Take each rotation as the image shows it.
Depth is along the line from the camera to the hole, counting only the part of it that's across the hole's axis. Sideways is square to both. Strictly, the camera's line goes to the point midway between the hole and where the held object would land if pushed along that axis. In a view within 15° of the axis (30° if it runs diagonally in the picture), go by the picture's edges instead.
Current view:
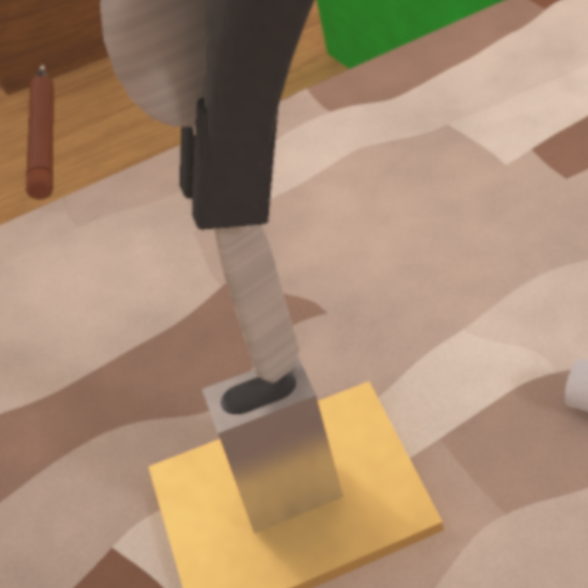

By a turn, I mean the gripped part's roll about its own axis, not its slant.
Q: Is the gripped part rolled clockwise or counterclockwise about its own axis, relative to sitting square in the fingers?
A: Counterclockwise
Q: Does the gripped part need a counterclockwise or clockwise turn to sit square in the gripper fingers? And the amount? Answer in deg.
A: Clockwise, 22 degrees
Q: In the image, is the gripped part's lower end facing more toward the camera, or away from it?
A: Away
